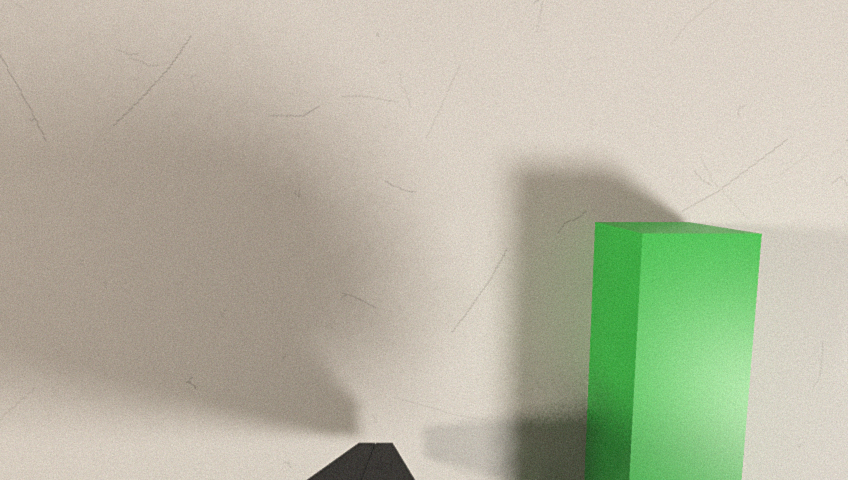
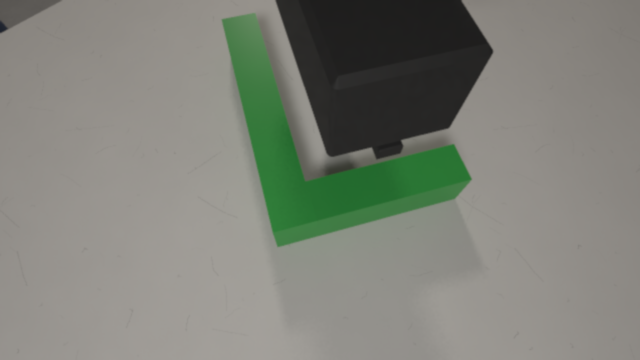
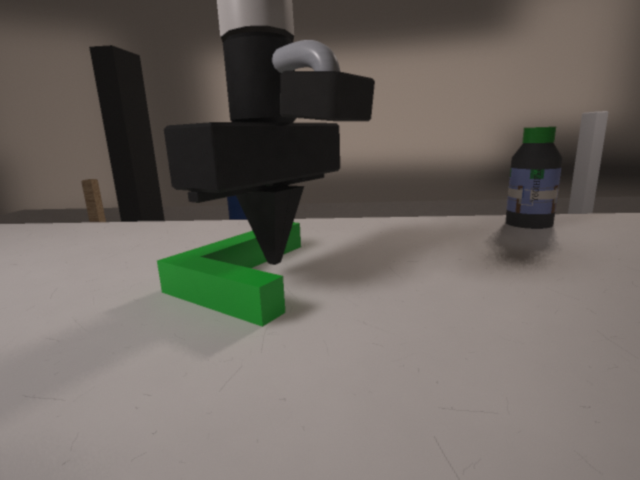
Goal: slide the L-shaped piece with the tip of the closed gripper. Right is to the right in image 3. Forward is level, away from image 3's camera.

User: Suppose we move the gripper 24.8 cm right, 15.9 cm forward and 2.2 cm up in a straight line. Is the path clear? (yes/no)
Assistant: no
